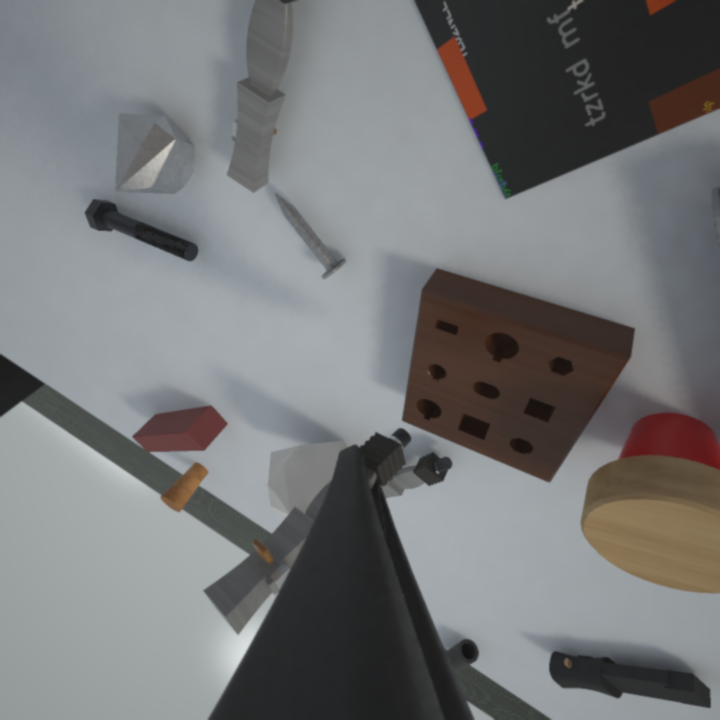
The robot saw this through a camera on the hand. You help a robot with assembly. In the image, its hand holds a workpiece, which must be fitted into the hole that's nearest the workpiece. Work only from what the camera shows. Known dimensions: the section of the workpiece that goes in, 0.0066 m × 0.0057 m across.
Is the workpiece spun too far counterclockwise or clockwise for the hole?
Counterclockwise
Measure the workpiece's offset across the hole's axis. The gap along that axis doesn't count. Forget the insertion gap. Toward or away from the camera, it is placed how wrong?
Too far away from the camera
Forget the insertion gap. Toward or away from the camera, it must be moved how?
Toward the camera
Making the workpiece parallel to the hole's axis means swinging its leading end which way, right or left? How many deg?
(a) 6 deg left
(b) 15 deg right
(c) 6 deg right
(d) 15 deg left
d
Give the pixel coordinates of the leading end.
(404, 434)
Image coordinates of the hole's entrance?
(436, 371)
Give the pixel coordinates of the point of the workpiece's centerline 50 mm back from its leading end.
(285, 550)
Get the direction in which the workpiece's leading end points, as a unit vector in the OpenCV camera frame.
[0.67, -0.52, 0.53]
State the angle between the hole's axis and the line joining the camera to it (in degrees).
47 deg
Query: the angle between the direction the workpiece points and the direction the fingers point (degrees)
52 deg
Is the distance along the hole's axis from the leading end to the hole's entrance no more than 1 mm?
No
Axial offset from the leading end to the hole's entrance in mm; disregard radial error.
25.4 mm
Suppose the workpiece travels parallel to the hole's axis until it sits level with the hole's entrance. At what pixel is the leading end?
(433, 381)
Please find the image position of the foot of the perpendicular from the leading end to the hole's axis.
(408, 425)
